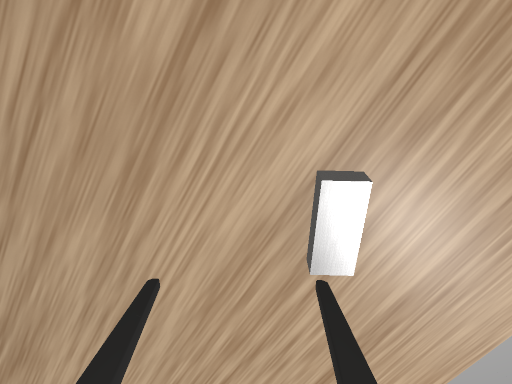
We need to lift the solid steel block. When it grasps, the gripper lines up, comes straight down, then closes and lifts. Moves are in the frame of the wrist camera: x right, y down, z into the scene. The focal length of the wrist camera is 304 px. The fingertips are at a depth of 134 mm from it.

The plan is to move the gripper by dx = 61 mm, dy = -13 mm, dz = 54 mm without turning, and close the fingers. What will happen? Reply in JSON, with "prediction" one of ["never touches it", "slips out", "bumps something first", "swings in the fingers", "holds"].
{"prediction": "never touches it"}

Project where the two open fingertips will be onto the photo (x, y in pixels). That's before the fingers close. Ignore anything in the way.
[286, 235] and [397, 236]
